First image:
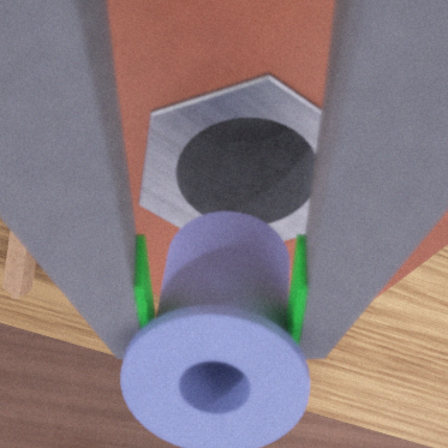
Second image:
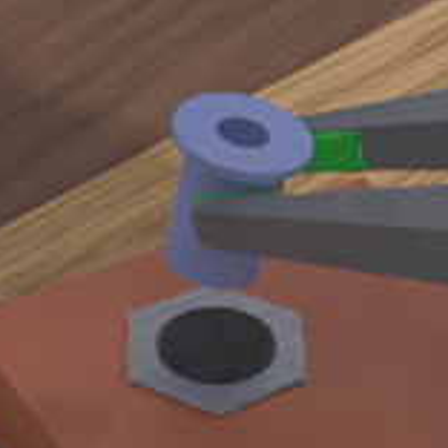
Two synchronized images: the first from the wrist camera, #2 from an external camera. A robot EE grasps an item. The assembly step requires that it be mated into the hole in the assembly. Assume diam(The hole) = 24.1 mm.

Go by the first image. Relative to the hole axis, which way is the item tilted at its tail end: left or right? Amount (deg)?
Left, 4°

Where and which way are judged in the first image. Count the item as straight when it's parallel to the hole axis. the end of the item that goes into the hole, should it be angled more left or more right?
left

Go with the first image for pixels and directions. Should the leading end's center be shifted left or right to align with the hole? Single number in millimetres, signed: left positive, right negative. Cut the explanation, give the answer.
-3.3

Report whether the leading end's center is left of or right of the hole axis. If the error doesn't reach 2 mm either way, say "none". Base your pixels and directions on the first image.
Left

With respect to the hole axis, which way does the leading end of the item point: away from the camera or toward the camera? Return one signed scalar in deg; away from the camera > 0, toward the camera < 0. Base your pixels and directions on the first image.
9

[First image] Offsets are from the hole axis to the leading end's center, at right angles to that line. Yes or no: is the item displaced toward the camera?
No

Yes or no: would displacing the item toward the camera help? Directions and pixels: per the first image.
Yes
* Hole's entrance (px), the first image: [247, 174]
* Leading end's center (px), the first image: [228, 262]
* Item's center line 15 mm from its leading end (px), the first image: [221, 322]
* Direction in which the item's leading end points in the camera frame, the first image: [0.07, -0.64, 0.76]
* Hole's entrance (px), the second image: [216, 344]
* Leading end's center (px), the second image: [213, 258]
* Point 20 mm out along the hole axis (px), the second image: [218, 264]
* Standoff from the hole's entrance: 18.5 mm
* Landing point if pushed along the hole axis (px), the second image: [211, 332]
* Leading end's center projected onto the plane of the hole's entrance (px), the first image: [228, 184]

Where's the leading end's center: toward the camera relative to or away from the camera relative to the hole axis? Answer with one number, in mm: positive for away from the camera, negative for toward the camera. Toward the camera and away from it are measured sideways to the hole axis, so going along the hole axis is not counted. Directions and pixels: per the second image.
3.8

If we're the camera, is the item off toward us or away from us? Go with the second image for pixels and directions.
away from us
